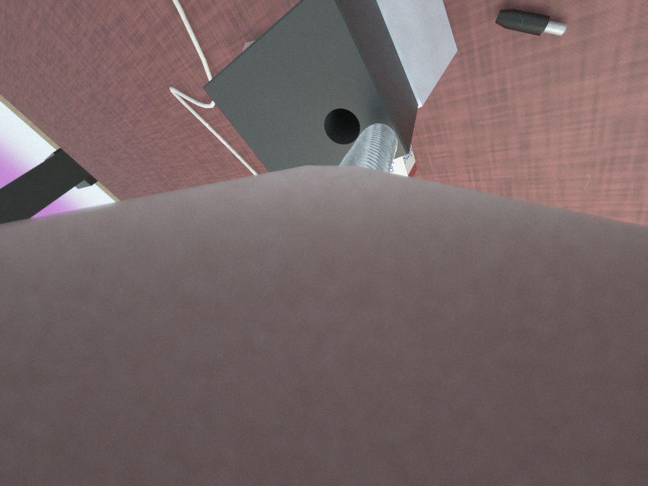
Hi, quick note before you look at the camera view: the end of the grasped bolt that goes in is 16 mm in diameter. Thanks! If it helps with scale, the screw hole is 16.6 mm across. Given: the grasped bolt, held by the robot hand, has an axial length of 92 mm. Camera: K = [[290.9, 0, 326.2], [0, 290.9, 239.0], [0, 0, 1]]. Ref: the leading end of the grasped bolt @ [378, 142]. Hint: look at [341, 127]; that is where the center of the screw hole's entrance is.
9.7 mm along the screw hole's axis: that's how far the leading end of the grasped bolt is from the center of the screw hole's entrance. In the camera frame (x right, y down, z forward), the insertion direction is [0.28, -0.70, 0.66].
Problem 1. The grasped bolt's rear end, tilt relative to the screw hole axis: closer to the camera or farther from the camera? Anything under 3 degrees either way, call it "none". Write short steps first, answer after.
If it were straight, the grasped bolt would be seen about 29° from end-on
It's seen about 17° from end-on
Its rear end leans 29 - 17 = 12° closer to the camera, so its tip points farther from the camera
=> closer
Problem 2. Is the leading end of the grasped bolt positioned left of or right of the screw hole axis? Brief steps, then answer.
Tip at [378, 142], screw hole at [341, 127]
Gap along the axis ≈ 9.7 mm
Pushed straight in, it lands at [382, 131]
Its miss has a component of 38.5 px right
Scale that way ≈ 2.28 px/mm
Offset = 38.5 / 2.28 = 16.9 mm
=> right
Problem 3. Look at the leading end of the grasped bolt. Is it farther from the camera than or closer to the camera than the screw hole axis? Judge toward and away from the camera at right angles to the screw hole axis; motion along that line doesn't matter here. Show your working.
Tip at [378, 142], screw hole at [341, 127]
Gap along the axis ≈ 9.7 mm
Pushed straight in, it lands at [382, 131]
Its miss has a component of 13.1 px closer to the camera
Scale that way ≈ 2.17 px/mm
Offset = 13.1 / 2.17 = 6.0 mm
=> closer
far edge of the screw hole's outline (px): [335, 142]
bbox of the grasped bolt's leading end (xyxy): [361, 124, 396, 160]
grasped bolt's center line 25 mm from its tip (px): [368, 163]
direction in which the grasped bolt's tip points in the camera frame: [0.28, -0.55, 0.79]
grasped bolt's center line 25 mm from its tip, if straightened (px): [366, 176]
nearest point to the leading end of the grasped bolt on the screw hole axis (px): [336, 137]
